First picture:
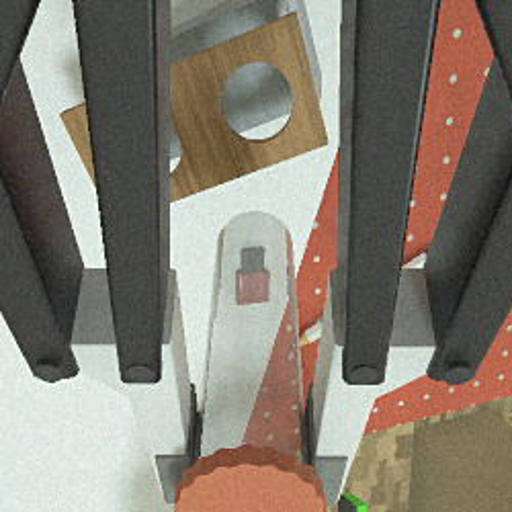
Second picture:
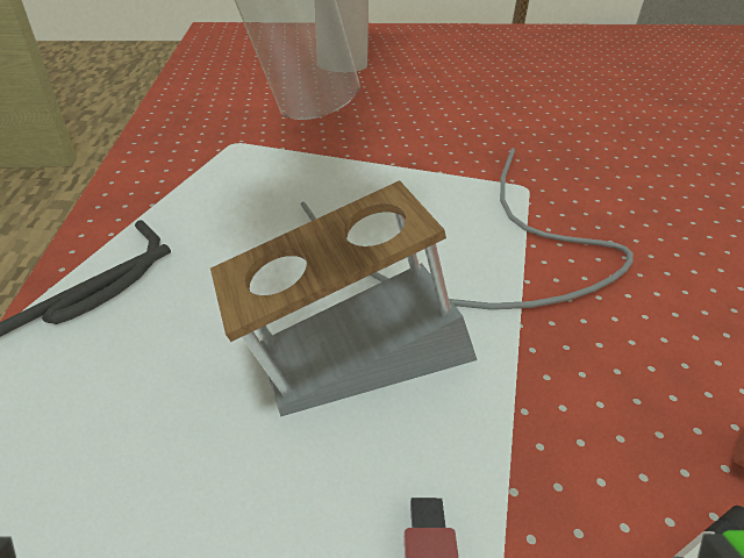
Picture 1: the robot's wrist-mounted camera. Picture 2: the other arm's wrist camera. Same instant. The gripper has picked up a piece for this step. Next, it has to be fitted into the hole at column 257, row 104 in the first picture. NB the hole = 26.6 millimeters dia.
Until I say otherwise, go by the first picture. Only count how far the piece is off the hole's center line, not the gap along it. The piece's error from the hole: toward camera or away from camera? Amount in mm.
Away from camera, 22.6 mm.
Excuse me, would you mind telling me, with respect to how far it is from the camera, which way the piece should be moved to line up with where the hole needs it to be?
Nearer the camera
